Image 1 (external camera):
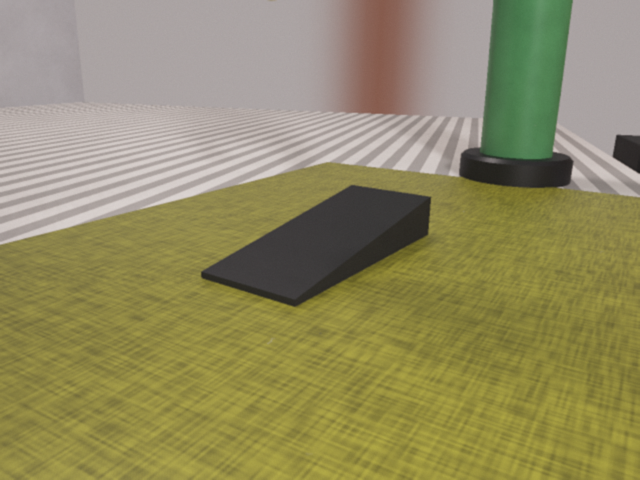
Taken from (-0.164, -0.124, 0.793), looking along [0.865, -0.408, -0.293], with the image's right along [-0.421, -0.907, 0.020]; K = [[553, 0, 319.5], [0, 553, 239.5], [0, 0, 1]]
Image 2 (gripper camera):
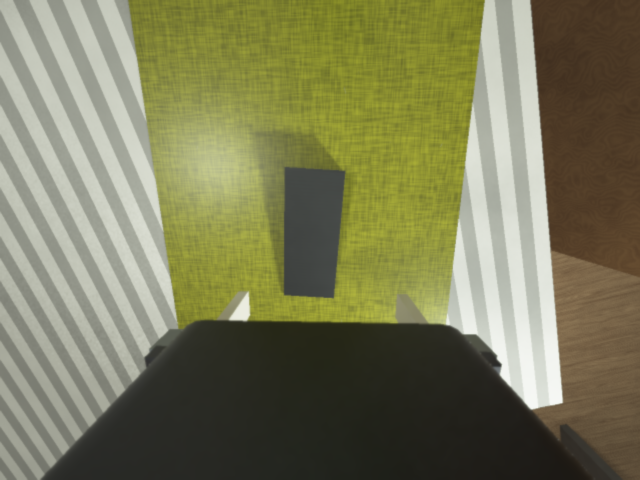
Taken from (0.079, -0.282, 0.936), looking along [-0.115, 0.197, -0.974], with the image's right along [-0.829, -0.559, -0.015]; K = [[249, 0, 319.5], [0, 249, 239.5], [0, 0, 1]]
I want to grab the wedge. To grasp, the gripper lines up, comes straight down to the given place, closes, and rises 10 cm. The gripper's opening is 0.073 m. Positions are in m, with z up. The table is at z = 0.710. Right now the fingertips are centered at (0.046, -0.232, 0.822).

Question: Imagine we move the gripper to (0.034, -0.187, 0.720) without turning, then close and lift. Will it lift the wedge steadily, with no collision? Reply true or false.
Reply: false

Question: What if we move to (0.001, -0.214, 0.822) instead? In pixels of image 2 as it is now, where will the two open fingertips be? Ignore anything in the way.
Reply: (305, 371) and (442, 374)

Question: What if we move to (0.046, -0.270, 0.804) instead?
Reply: (293, 234) and (429, 236)
